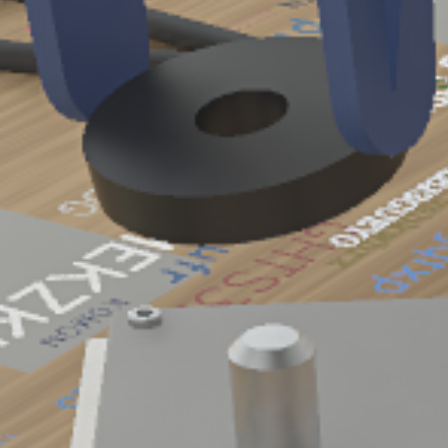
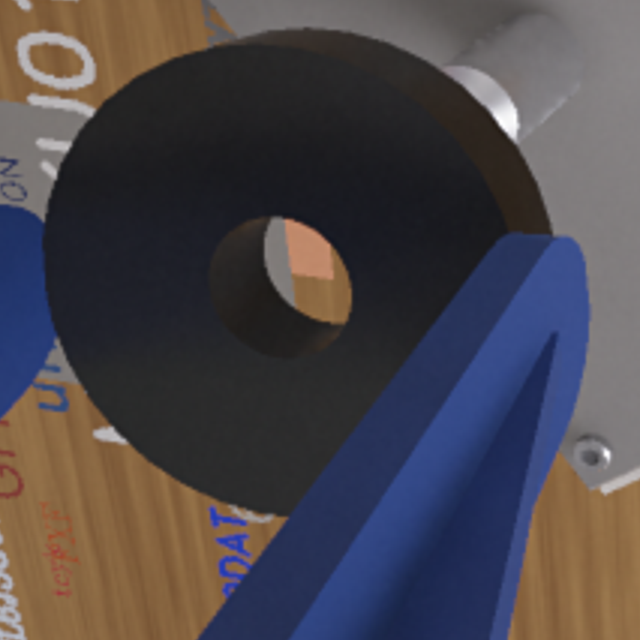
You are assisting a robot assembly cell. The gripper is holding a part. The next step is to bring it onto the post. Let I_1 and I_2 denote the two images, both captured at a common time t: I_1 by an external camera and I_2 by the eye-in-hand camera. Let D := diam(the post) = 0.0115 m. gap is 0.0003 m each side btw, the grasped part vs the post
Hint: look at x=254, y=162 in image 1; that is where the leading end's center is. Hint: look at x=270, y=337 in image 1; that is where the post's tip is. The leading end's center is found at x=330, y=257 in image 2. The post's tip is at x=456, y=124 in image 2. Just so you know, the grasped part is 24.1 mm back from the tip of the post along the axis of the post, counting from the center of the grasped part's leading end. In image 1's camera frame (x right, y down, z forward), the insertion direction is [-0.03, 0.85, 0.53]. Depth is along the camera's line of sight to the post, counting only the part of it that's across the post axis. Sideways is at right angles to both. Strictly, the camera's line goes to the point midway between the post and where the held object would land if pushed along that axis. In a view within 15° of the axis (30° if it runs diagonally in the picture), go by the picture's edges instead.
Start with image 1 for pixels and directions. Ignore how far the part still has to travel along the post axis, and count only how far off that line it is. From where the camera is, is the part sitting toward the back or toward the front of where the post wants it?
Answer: back
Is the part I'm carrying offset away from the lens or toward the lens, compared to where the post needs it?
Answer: It's offset away from the lens.
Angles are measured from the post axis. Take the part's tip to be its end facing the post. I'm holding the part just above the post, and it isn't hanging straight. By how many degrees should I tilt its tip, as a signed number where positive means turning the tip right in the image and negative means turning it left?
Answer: -8°
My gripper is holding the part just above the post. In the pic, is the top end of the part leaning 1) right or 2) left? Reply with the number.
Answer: 2
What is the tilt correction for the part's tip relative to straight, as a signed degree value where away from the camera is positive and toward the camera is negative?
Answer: -6°
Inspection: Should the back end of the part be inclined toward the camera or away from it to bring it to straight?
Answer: The back end should be inclined 6° away from the camera.
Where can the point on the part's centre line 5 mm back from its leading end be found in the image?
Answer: x=245, y=128
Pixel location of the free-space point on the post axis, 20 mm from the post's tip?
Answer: x=259, y=198
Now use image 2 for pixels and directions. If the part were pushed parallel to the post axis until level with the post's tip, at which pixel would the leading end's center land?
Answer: x=471, y=139
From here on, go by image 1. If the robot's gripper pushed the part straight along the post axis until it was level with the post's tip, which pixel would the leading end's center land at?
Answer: x=267, y=329
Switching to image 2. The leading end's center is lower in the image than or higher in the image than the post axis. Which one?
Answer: Lower
